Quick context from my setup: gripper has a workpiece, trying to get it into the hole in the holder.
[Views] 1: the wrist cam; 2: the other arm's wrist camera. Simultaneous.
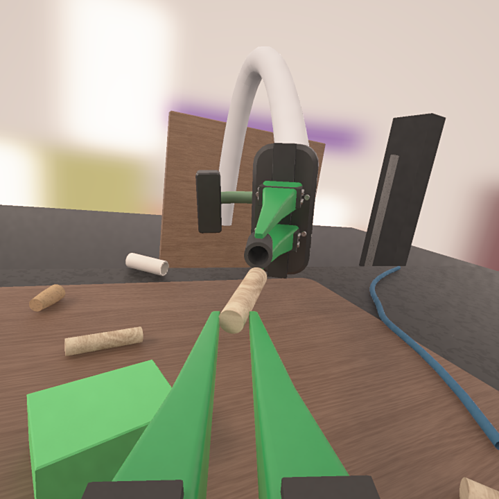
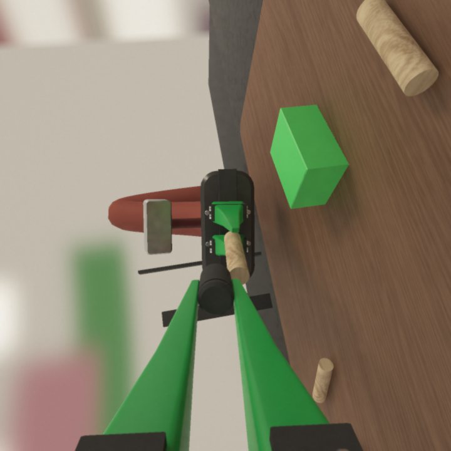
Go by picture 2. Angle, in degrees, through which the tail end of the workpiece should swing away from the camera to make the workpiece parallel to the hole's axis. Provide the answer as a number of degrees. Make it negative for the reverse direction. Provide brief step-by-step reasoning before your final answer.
Tip at x=238, y=276
50 mm back along its center line: x=232, y=238
If it were straight, that would be at x=232, y=250
The difference has a component of 12.1 px nearer to the camera
At about 1.34 px/mm, that's 12.1 / 1.34 = 9.0 mm
Its tail end leans asin(9.0 / 50) = 10° that way, so its tip points further from the camera
=> 10
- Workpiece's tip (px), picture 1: x=257, y=276
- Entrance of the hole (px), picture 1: x=258, y=255
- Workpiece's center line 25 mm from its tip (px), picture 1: x=246, y=295
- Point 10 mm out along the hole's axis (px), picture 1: x=257, y=262
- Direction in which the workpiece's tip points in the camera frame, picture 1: [0.25, -0.31, 0.92]
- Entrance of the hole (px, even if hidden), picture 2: x=215, y=278
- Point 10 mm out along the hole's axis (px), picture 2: x=215, y=271
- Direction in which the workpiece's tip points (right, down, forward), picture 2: [0.05, 0.37, -0.93]
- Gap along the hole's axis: 1.2 mm
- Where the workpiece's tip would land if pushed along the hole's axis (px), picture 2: x=239, y=277
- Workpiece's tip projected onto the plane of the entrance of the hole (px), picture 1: x=257, y=275
